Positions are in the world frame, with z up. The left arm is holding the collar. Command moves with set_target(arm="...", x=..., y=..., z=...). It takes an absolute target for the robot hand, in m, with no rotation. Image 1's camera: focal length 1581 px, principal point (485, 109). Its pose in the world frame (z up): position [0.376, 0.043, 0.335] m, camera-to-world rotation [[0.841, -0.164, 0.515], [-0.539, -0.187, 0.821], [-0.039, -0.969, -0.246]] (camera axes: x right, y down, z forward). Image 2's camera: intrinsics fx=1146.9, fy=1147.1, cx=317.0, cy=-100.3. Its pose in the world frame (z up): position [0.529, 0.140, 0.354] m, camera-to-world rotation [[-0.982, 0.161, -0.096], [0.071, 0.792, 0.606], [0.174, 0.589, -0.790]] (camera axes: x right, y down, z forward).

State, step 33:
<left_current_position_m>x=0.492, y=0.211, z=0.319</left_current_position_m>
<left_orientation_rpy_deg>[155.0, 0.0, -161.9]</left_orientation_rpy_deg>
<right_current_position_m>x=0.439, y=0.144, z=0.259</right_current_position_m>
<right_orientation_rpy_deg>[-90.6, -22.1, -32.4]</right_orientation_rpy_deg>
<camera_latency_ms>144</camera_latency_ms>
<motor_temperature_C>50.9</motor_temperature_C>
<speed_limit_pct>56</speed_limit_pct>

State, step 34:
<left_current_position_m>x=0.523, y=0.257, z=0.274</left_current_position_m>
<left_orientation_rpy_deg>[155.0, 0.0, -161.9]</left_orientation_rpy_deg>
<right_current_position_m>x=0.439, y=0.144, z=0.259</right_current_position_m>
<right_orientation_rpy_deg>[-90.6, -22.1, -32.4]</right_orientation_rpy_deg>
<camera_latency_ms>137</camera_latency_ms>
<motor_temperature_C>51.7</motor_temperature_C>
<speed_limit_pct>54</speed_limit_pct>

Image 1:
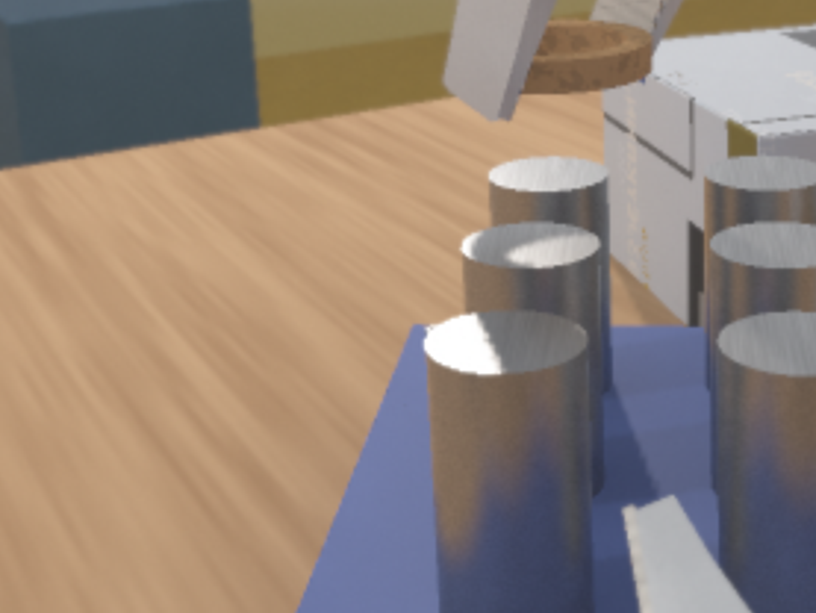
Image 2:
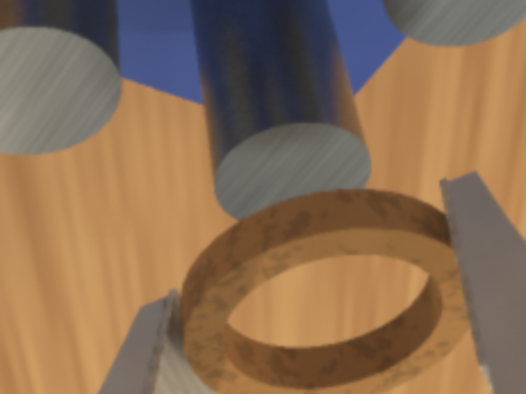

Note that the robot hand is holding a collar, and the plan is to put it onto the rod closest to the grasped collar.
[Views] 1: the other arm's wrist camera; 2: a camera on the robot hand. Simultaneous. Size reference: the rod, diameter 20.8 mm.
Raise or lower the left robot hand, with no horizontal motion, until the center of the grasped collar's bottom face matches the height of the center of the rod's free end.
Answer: set_target(arm="left", x=0.523, y=0.257, z=0.255)
